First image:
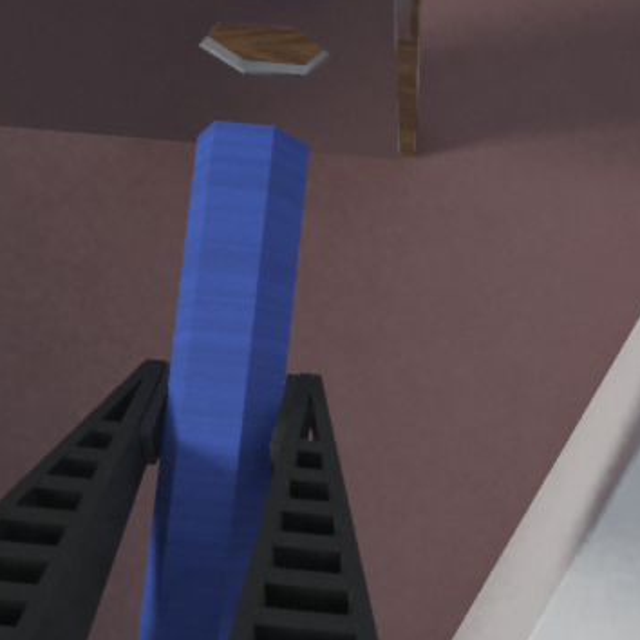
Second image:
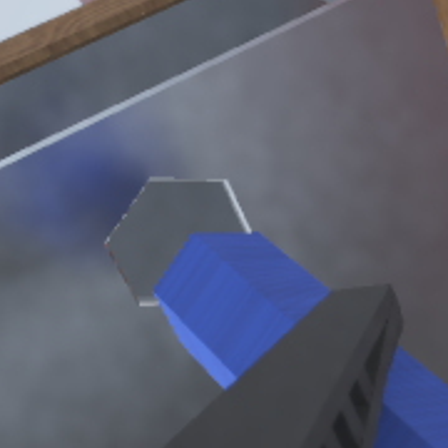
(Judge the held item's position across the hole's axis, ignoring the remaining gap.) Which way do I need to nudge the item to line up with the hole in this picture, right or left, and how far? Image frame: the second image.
Right, 1.0 mm
